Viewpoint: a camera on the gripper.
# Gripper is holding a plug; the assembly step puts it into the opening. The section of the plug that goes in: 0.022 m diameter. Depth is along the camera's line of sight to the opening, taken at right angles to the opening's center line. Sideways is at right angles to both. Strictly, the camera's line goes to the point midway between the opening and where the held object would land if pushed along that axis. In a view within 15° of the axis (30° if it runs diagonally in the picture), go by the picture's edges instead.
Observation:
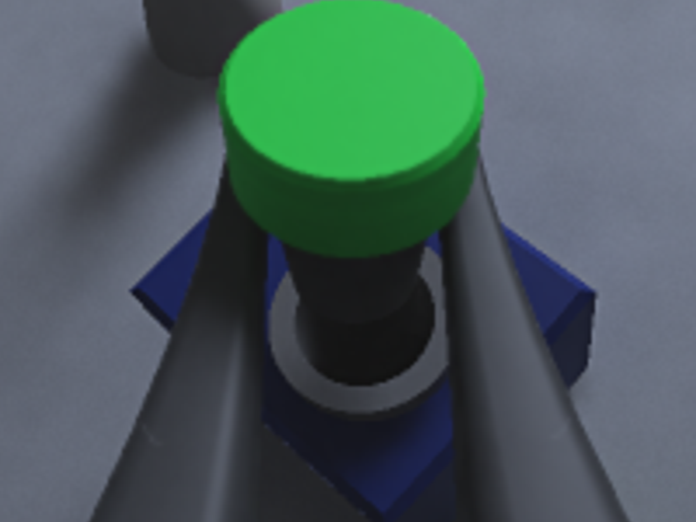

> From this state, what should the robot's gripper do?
Tilt the plug's rear end 13° left and 5° closer to the camera, pivoting on its tip. Move the plug 1.8 mm left and 1.7 mm closer to the camera. Then push it straight in.
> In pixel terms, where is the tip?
(354, 268)
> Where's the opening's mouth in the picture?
(364, 317)
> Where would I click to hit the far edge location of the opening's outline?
(337, 259)
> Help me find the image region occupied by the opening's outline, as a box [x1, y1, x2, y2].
[294, 252, 435, 386]
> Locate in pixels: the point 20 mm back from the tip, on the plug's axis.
(352, 182)
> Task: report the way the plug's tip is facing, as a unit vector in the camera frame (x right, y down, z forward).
[0.04, 0.63, 0.77]
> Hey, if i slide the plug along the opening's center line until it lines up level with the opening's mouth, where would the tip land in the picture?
(370, 304)
